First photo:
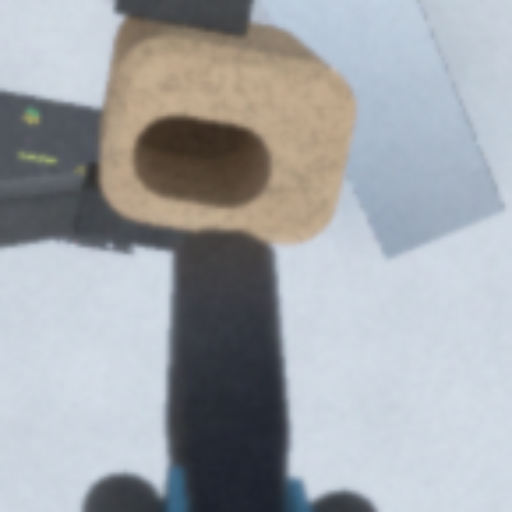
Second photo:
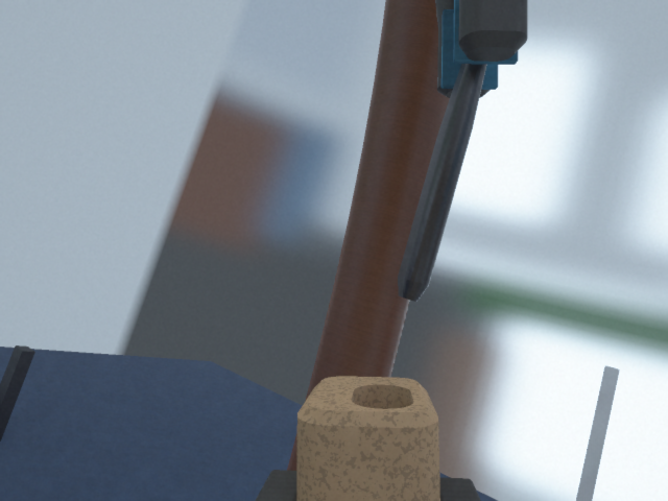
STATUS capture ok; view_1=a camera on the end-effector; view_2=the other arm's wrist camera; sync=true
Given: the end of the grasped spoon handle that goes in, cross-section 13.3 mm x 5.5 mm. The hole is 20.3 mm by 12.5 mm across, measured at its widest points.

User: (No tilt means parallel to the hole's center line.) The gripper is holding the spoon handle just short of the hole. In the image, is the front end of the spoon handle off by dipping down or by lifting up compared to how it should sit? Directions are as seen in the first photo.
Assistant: up
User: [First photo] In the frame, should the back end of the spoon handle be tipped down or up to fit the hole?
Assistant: up
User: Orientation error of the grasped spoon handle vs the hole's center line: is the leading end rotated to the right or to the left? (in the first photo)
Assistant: Right
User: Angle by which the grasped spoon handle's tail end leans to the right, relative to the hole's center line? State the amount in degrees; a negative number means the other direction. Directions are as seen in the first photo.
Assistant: -4
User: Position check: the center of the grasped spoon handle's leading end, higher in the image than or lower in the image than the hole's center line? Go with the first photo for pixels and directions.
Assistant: Lower
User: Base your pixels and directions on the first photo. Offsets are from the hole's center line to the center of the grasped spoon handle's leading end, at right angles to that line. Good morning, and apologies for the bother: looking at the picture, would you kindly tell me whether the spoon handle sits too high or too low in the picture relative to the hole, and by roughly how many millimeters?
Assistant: Too low, by 6.1 mm
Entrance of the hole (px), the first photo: (202, 162)
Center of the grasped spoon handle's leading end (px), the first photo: (224, 240)
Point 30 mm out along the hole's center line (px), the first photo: (219, 212)
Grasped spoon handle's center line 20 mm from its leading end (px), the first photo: (225, 328)
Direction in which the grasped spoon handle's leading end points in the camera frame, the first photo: [0.03, -0.45, 0.89]
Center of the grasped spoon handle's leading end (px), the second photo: (407, 298)
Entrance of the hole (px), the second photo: (382, 395)
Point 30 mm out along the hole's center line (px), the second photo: (380, 254)
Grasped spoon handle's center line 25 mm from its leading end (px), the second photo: (438, 190)
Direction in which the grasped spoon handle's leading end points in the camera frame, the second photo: [-0.28, 0.96, -0.03]
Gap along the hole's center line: 20.3 mm
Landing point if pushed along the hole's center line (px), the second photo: (408, 393)
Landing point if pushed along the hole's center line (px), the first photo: (212, 203)
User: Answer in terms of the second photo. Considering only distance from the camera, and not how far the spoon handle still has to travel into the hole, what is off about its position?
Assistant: It is too far from the camera
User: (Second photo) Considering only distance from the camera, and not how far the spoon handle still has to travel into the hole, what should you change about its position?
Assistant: Move it closer to the camera
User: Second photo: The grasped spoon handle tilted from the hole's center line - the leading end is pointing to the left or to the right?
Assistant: Left
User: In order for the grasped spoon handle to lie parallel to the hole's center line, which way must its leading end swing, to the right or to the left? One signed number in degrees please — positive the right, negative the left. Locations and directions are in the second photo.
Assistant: 16
